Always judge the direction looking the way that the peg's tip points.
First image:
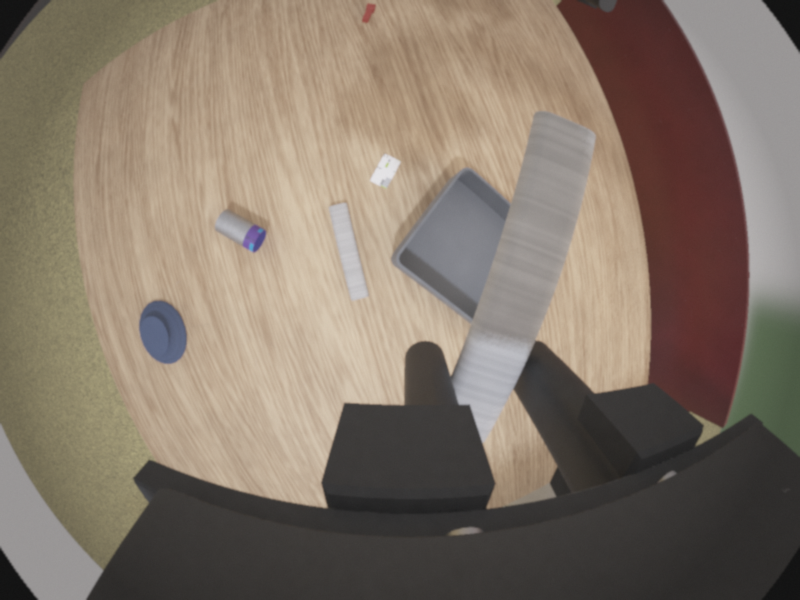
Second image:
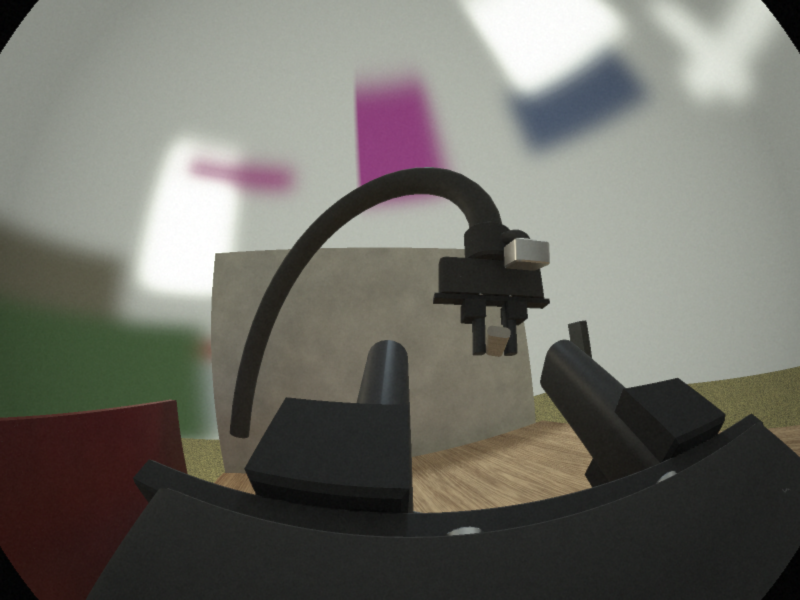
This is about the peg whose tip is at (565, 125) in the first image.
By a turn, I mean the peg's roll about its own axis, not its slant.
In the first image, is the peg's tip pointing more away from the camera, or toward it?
Away
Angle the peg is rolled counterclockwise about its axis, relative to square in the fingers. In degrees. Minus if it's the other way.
11
